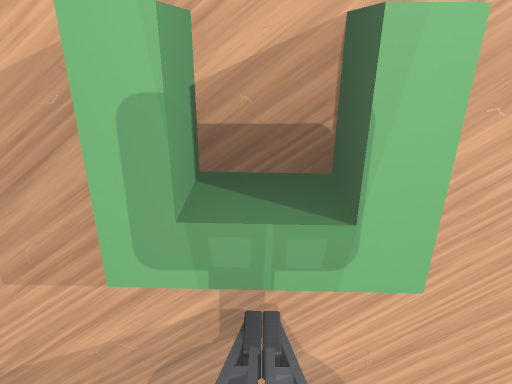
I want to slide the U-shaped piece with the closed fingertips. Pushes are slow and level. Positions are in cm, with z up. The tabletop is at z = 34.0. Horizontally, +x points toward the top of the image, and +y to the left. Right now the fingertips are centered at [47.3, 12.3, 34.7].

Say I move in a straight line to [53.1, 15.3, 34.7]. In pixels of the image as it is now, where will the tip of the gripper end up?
[149, 151]

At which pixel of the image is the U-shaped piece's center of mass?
[266, 166]

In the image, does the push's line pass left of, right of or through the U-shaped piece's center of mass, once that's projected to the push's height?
Left of it

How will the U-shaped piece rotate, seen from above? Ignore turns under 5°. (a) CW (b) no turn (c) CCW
a
